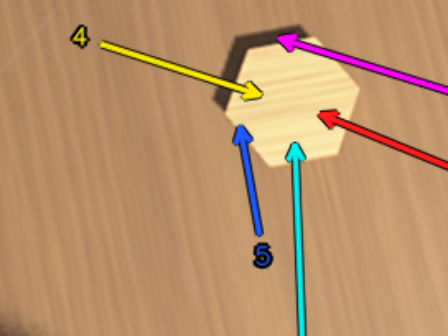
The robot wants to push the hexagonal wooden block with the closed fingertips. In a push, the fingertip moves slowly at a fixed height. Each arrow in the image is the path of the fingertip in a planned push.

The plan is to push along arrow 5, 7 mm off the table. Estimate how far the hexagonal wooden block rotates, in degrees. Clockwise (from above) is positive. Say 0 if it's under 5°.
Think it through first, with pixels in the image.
The push goes from (259, 233) to (240, 128).
In the image, it goes mostly up.
The center of mass is at (293, 103).
The push's line passes left of the center of mass.
Pushing up, left of the center of mass, turns it clockwise.
Answer: 35
